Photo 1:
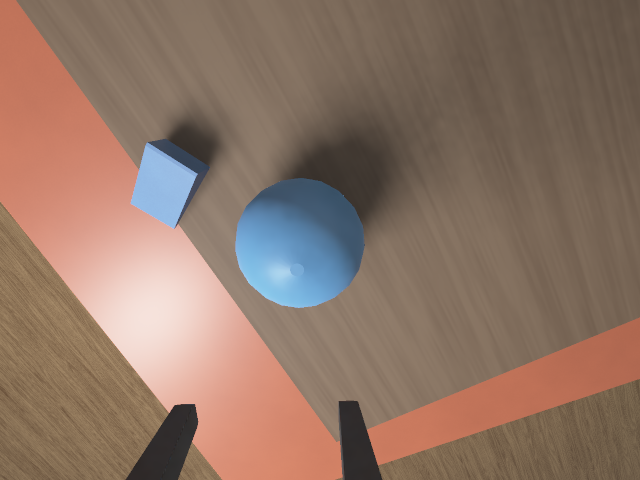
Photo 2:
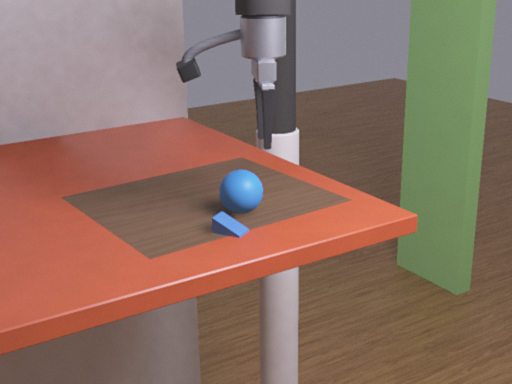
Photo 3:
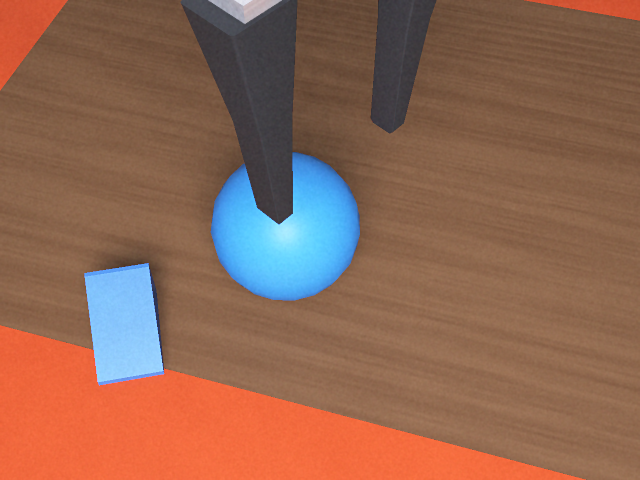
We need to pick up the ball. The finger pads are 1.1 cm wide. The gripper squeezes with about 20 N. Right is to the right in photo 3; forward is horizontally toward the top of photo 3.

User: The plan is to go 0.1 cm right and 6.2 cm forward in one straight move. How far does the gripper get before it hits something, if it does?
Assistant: All the way
